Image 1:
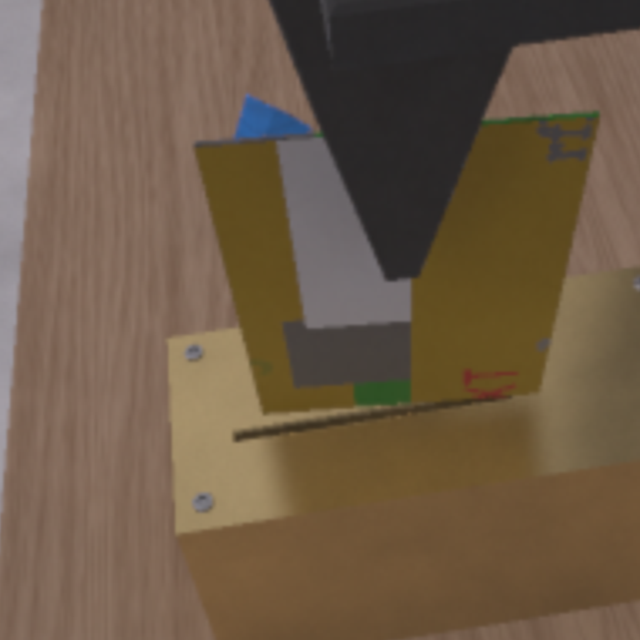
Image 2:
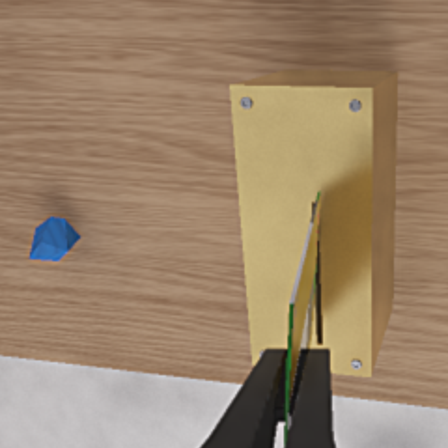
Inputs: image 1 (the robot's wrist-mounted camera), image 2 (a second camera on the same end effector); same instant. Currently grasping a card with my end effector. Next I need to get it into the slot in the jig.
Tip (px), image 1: [400, 402]
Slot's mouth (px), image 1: [374, 414]
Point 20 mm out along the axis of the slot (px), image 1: [367, 352]
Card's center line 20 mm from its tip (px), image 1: [400, 355]
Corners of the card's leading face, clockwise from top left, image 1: [269, 410], [531, 390], [532, 394], [269, 414]
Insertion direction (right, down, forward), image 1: [0.07, 0.65, 0.75]
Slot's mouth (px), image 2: [317, 277]
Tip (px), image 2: [315, 265]
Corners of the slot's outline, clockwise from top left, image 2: [312, 205], [317, 205], [321, 342], [317, 342]
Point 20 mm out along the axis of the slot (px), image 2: [302, 301]
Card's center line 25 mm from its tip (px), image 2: [309, 295]
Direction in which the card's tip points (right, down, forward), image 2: [0.00, -0.37, 0.93]
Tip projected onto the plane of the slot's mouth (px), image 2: [316, 263]
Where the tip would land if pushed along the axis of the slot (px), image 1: [401, 409]
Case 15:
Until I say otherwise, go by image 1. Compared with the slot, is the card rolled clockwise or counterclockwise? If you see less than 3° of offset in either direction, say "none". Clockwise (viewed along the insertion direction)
Clockwise
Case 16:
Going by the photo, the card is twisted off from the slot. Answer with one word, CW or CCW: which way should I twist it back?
CCW
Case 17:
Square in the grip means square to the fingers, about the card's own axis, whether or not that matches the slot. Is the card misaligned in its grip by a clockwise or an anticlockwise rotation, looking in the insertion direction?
Clockwise
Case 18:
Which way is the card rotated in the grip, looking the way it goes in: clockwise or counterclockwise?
clockwise
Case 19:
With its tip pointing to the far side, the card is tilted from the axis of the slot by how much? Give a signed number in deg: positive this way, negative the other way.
+11
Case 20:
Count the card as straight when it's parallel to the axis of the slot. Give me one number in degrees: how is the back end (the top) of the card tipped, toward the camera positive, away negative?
+11°
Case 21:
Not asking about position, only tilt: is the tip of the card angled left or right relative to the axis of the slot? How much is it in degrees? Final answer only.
1° left
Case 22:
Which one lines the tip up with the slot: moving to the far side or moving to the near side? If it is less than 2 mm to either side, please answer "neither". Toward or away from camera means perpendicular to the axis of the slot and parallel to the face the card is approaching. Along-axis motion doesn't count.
neither
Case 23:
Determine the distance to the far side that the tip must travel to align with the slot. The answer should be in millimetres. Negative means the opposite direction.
-0.6
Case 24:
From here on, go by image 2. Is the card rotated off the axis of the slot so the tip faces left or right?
Left
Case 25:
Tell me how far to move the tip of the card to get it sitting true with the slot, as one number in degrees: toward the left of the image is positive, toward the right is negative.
-11°
